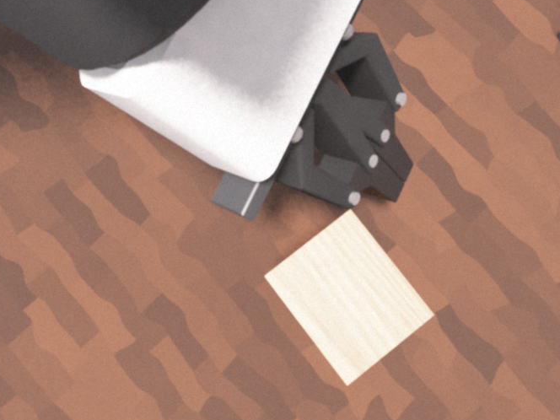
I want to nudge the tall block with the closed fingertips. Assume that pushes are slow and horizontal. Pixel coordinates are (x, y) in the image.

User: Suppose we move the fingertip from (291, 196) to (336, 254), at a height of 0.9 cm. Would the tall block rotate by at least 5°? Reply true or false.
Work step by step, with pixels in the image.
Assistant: In the image, it goes mostly down.
The center of mass is at (333, 286). Projected to the push's height, it's at (325, 281).
The push's line passes right of the center of mass.
Pushing down, right of the center of mass, turns it clockwise.
Answer: true
